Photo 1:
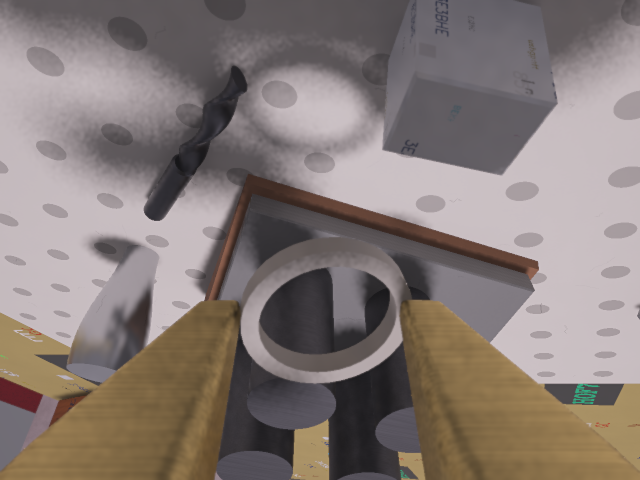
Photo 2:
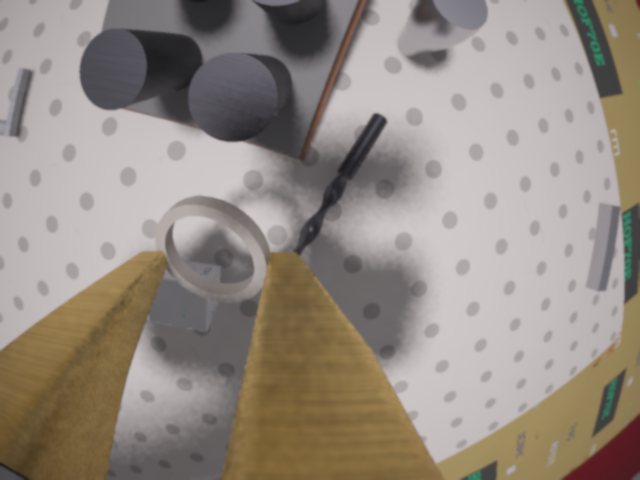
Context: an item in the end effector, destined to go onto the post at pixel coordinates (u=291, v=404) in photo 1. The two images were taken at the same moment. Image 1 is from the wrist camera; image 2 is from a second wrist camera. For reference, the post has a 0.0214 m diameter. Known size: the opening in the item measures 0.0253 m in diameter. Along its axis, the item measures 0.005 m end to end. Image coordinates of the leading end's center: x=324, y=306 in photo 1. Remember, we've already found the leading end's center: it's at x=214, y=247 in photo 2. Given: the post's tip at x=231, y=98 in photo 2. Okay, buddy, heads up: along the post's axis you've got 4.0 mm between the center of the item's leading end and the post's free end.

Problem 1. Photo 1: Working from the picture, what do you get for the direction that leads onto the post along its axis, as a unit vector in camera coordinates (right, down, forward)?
[0.00, -0.62, 0.78]
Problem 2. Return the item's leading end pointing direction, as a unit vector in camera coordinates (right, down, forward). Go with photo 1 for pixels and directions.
[-0.15, -0.55, 0.83]
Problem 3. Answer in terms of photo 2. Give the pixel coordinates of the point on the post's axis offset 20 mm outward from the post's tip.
x=203, y=112
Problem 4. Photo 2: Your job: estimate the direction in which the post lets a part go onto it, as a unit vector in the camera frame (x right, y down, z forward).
[0.00, -0.51, 0.86]
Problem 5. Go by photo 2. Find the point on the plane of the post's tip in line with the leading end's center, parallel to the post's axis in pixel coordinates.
x=218, y=240
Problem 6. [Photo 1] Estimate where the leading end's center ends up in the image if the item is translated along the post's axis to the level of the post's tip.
x=324, y=291
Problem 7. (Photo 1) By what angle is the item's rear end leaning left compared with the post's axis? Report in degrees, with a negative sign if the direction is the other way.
-8
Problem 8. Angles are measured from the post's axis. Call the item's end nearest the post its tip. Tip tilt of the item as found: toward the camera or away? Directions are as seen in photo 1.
As found, the tip is tilted 5° away from the camera.
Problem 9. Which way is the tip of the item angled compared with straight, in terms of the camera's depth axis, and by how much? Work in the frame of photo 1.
Away from the camera, 5°
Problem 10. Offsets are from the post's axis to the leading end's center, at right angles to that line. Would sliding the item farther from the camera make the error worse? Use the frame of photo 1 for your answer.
No
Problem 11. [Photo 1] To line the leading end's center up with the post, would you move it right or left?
Left
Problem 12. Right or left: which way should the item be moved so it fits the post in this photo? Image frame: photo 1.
left
